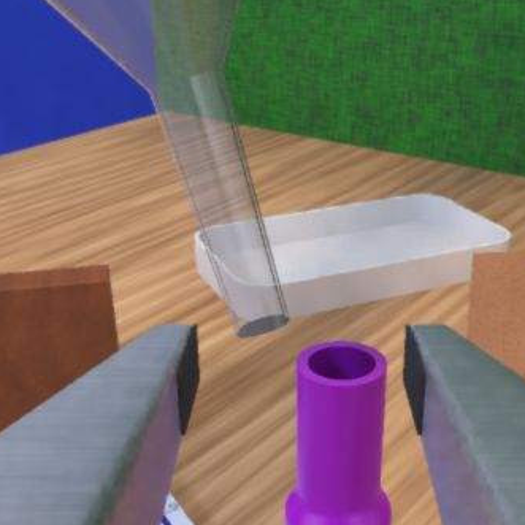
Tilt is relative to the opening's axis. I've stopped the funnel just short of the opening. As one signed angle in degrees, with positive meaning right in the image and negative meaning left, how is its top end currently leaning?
-16°
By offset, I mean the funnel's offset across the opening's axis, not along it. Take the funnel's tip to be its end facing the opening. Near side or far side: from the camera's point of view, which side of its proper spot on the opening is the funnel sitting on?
Near side
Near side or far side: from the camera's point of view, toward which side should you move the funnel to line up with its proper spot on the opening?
Far side
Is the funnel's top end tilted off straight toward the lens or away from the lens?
Away from the lens, 12 degrees.
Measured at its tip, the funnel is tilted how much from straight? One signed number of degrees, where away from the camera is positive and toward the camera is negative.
-12°
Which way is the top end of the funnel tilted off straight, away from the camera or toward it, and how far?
Away from the camera, 12 degrees
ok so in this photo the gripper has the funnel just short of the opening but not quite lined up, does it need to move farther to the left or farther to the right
farther to the right
